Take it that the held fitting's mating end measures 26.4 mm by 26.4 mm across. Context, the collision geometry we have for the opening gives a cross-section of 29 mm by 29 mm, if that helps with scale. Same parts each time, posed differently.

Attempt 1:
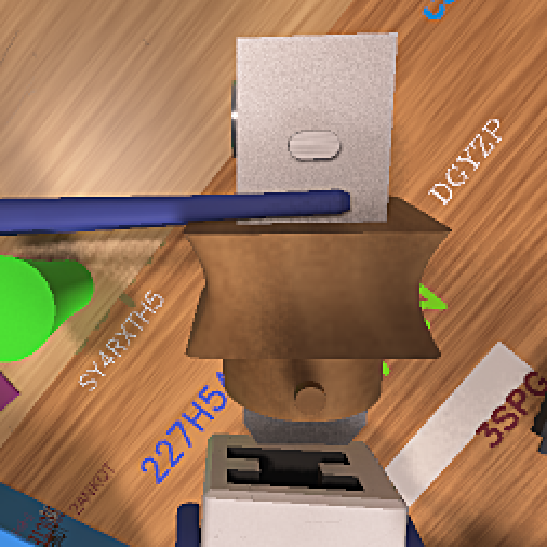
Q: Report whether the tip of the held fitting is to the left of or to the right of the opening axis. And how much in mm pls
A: 1.6 mm right

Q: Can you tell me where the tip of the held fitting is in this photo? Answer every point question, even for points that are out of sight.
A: [299, 427]

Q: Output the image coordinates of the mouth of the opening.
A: [289, 466]

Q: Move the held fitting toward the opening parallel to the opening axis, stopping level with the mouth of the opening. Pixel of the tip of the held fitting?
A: [297, 459]

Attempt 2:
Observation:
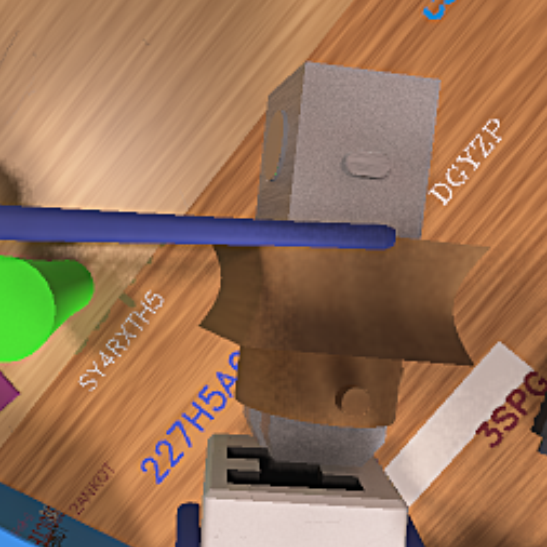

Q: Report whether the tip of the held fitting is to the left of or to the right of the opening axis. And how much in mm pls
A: 3.5 mm right

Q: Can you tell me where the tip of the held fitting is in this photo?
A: [306, 453]

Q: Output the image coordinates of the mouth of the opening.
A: [289, 466]

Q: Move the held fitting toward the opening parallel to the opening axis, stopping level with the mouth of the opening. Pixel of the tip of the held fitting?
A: [305, 460]

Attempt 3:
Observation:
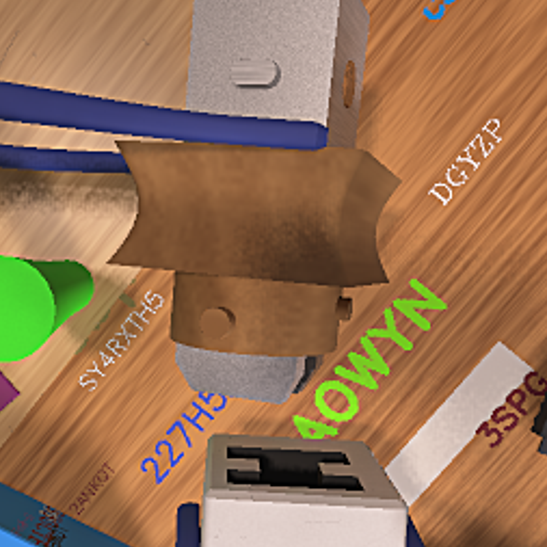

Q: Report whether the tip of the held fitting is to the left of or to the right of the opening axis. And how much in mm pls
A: 10.2 mm left

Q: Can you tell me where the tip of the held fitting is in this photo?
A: [249, 390]

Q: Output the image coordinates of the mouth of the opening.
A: [289, 466]

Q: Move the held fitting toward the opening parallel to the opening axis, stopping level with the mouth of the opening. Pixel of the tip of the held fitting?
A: [245, 465]
